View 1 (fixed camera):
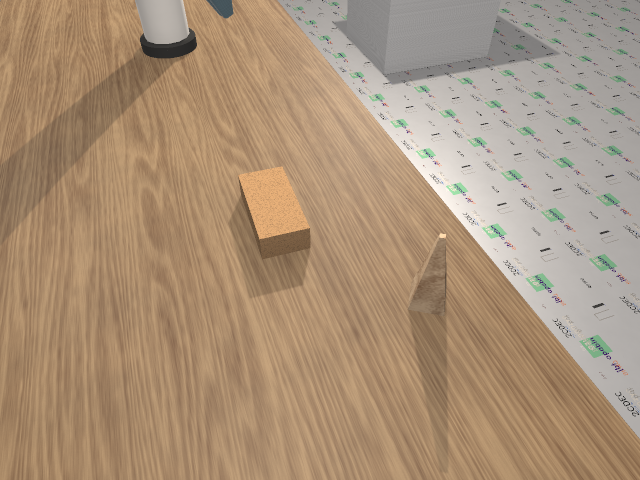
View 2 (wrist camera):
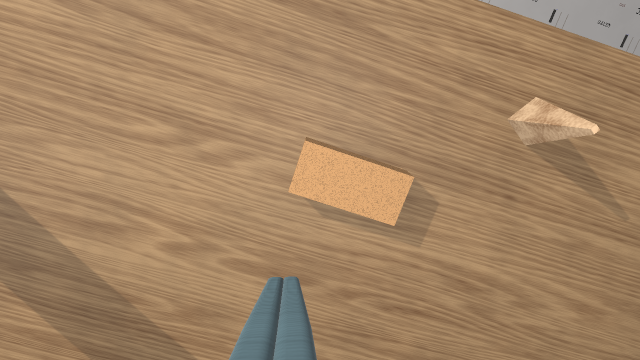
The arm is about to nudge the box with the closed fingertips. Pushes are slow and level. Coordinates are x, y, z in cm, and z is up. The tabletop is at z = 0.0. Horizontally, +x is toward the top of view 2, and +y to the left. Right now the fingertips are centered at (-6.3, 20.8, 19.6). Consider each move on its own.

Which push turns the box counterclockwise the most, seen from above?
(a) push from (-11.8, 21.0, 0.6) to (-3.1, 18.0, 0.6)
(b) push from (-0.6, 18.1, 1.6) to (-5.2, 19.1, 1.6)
(b)
